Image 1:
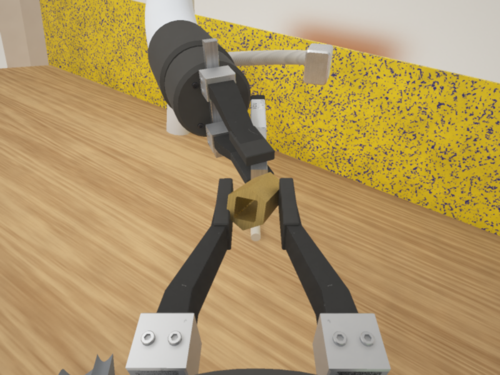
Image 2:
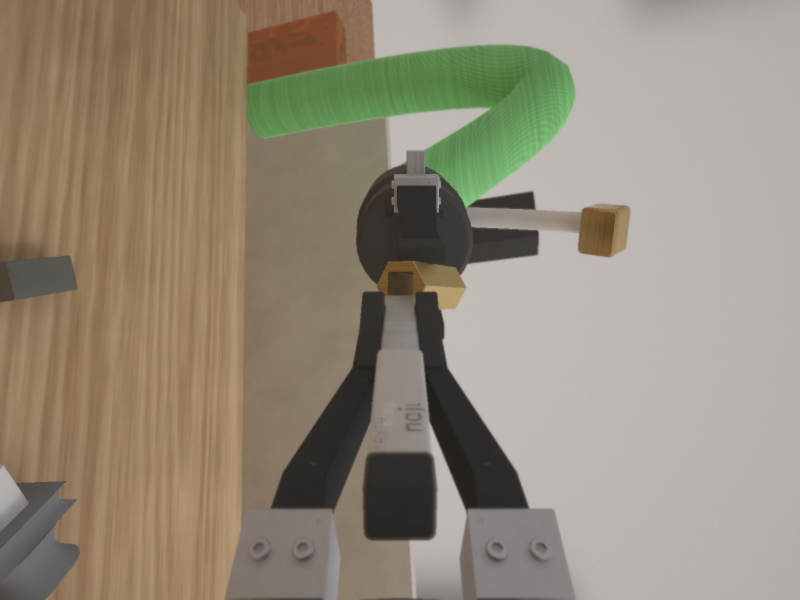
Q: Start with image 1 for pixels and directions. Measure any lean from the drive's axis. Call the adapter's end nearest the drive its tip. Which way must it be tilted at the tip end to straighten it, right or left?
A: left
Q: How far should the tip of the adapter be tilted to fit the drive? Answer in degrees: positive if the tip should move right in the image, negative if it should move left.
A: -15°
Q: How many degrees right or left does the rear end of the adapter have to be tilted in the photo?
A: 15° right.
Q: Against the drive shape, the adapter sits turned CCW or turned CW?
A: CW
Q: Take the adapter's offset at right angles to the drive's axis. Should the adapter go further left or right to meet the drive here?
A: left
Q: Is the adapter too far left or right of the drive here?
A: right
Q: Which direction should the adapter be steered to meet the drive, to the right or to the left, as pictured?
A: It should be steered to the left.
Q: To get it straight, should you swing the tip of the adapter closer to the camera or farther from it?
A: closer
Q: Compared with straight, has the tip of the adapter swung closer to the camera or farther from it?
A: farther
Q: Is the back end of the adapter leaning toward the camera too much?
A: Yes
